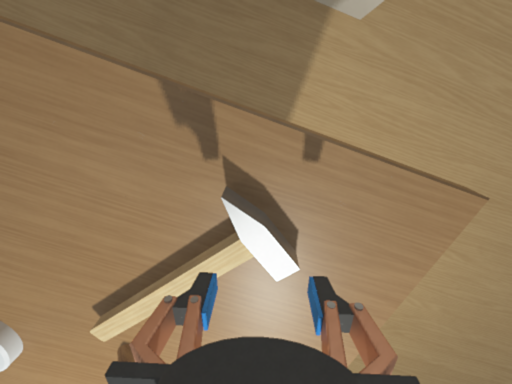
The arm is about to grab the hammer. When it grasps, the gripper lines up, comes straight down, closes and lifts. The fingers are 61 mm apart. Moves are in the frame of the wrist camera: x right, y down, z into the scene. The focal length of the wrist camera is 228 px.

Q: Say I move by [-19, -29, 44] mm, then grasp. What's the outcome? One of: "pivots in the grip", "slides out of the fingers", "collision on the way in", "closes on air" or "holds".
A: collision on the way in
